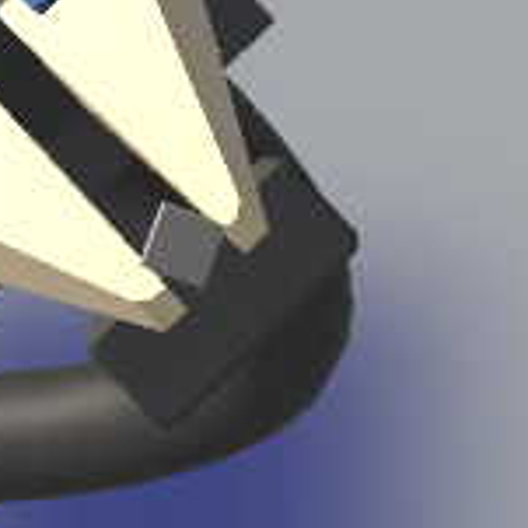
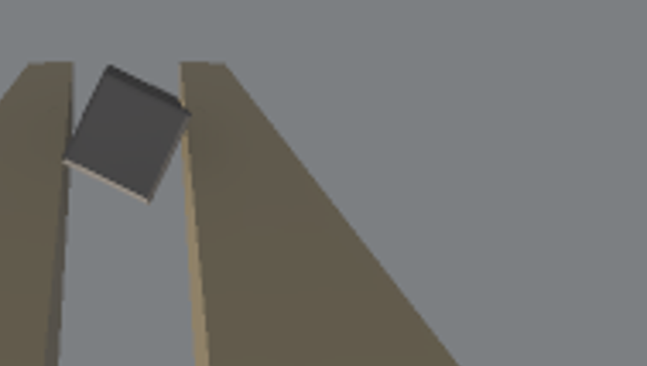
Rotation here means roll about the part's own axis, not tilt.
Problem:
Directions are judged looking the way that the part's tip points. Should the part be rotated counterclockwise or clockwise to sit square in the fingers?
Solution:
Counterclockwise
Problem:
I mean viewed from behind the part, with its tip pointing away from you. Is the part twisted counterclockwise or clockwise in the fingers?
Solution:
Clockwise
